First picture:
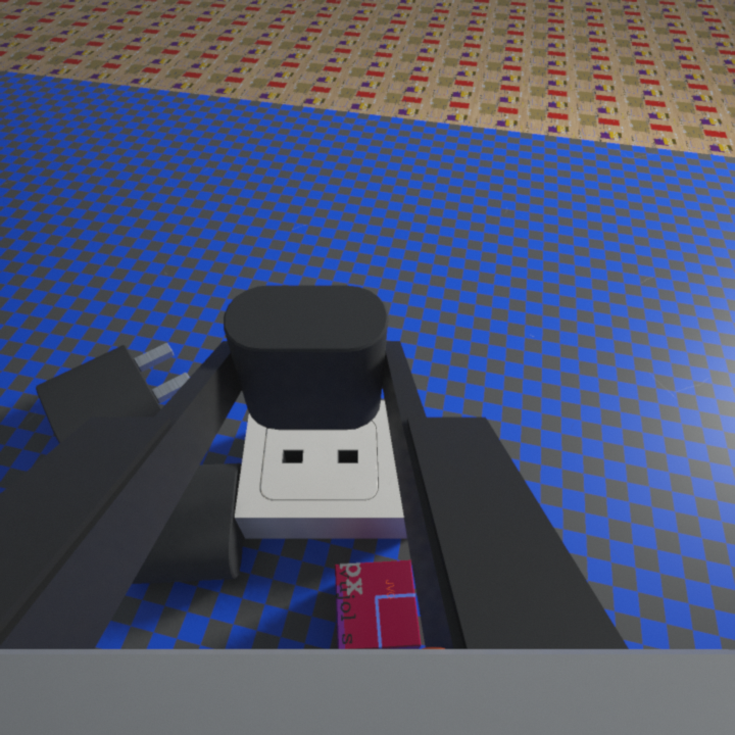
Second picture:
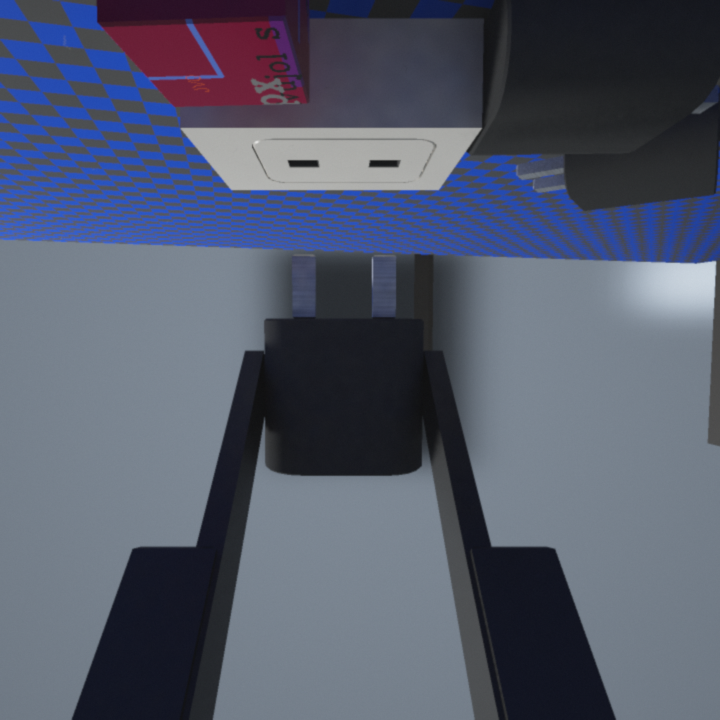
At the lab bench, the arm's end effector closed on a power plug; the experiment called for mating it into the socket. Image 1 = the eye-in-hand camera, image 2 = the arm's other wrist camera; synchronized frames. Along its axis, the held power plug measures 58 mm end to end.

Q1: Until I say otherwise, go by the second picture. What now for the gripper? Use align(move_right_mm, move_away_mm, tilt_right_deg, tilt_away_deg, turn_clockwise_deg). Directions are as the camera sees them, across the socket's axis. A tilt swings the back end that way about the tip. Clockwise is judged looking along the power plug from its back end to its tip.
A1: align(0.0, 0.2, 0, 0, 0)
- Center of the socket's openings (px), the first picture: (320, 456)
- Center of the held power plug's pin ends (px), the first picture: (316, 425)
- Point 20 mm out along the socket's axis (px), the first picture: (317, 431)
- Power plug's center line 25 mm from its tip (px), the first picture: (313, 386)
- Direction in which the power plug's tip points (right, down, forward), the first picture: [0.00, 0.60, 0.80]
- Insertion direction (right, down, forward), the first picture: [0.00, 0.60, 0.80]
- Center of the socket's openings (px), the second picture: (344, 163)
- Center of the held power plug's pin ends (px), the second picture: (344, 255)
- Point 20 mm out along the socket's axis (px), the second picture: (344, 238)
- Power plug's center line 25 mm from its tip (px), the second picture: (343, 346)
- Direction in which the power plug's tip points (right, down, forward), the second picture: [0.00, -1.00, -0.07]
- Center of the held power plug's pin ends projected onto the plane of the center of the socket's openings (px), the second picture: (344, 163)
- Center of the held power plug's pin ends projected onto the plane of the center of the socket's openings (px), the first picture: (320, 457)
